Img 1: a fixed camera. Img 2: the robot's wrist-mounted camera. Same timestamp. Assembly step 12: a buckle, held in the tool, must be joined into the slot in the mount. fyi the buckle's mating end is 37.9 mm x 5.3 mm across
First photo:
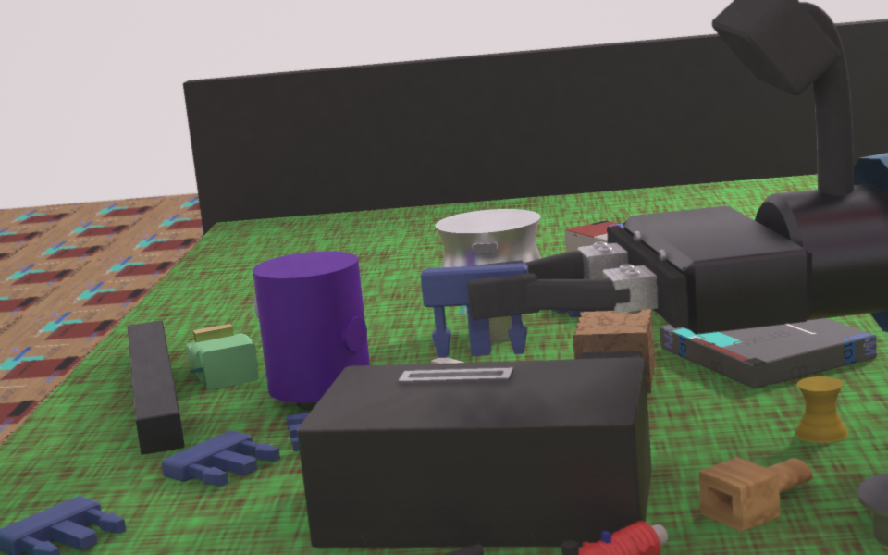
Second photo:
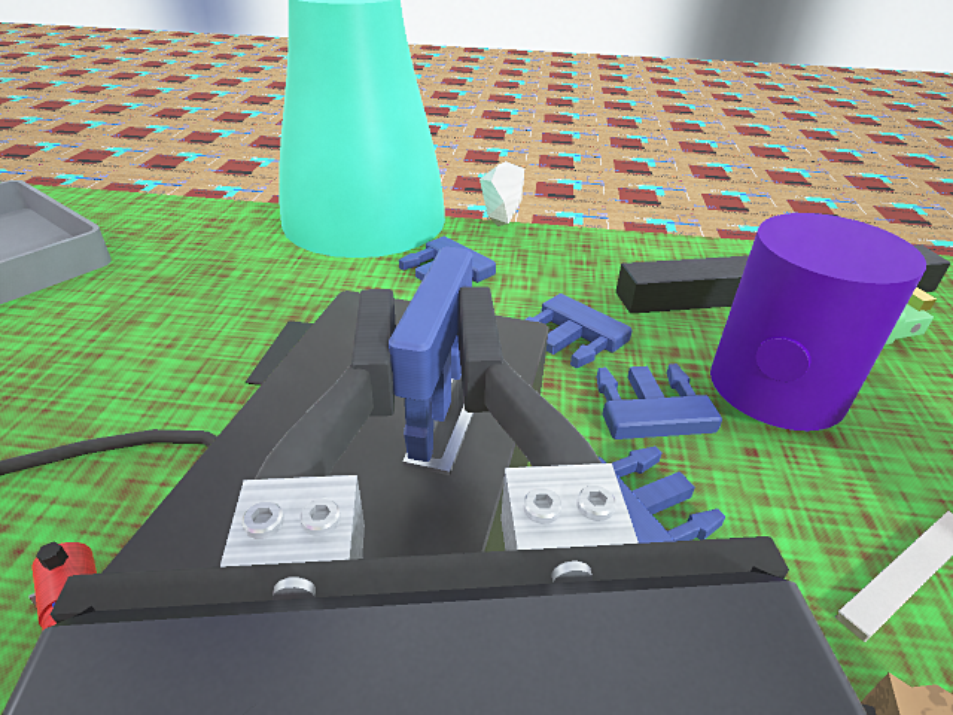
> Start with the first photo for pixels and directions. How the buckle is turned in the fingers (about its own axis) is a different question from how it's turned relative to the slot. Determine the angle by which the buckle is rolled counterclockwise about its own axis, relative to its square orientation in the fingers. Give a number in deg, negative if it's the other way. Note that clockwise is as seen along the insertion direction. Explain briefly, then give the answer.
Across its lower end, its midline runs from (439, 356) to (524, 352)
Square in the fingers, that would run from (439, 359) to (523, 348)
So it's rolled about 17° clockwise
Answer: -17
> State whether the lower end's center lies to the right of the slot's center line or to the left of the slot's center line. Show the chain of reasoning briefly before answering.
Lower end at (481, 354), slot at (455, 374)
Gap along the axis ≈ 8.3 mm
Pushed straight in, it lands at (483, 373)
Its miss has a component of 27.5 px right
Scale that way ≈ 2.51 px/mm
Offset = 27.5 / 2.51 = 11.0 mm
Answer: Right
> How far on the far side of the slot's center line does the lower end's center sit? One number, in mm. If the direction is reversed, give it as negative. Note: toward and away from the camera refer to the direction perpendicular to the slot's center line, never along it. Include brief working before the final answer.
The first photo: lower end at (481, 354), slot at (455, 374)
The second photo: lower end at (437, 411), slot at (451, 407)
Let g be the gap along the axis, d the offset away from the first photo's camera, and s the offset to the right in the first photo
s ≈ 11.0 mm
In the first photo it looks 7.0 mm out along the axis: 0.95 g + 0.31 d = 7.0
In the second photo it looks -3.6 mm across the axis (right is positive): 1.0 d - 0.08 s = -3.6
Solving: g = 8.3 mm, d = -2.7 mm
Answer: -2.7
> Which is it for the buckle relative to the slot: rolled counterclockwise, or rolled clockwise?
Counterclockwise
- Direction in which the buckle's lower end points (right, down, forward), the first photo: [0.09, 0.96, 0.25]
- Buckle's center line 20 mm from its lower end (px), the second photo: (436, 347)
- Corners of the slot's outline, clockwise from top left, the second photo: (460, 364), (479, 367), (441, 459), (418, 454)
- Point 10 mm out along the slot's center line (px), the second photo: (451, 379)
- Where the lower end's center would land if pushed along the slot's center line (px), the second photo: (437, 435)
